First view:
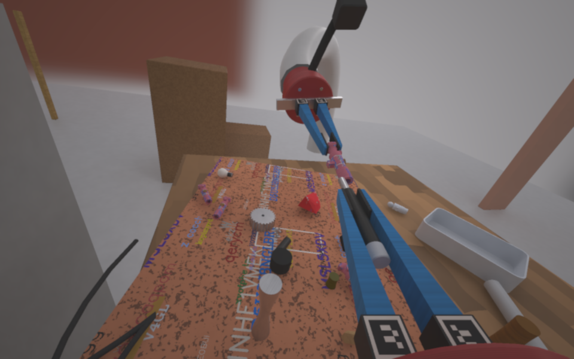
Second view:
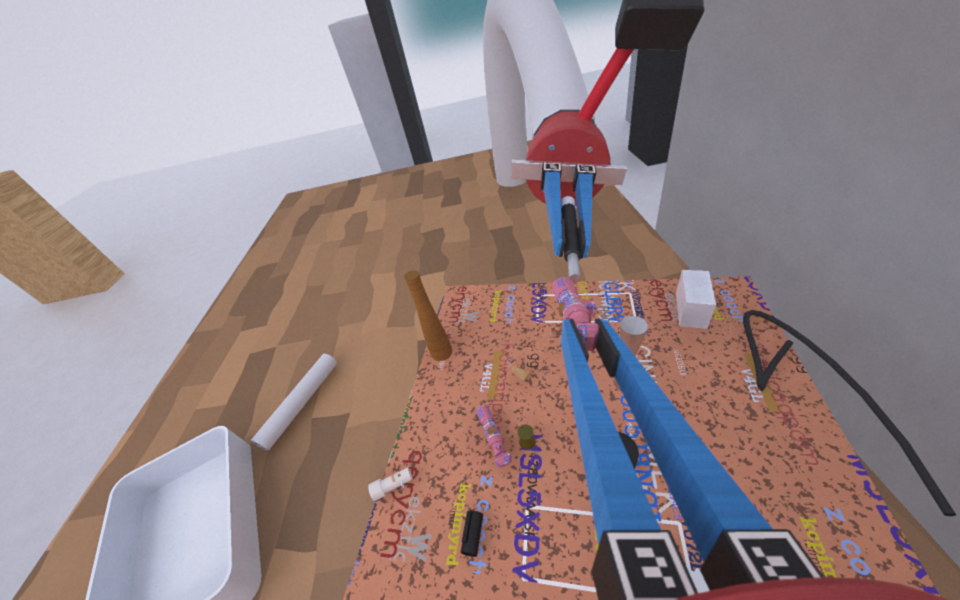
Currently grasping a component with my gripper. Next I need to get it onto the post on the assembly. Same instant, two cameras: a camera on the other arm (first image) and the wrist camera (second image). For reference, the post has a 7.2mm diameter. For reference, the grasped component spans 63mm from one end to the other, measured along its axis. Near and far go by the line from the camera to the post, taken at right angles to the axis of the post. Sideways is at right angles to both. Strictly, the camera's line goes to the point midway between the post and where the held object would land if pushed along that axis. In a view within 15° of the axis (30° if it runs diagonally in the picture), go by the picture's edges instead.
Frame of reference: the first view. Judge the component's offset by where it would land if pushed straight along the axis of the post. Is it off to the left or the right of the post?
right
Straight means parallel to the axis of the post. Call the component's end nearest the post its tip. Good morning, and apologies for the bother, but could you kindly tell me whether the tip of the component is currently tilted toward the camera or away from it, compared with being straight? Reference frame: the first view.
Away
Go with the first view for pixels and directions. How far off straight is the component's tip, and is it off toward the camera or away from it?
17°, away from the camera
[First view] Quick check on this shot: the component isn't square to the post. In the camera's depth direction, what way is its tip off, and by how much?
Away from the camera, 17°
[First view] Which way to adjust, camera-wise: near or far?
Near.
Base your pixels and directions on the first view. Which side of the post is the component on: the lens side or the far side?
the far side
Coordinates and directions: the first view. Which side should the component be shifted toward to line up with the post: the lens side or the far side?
the lens side
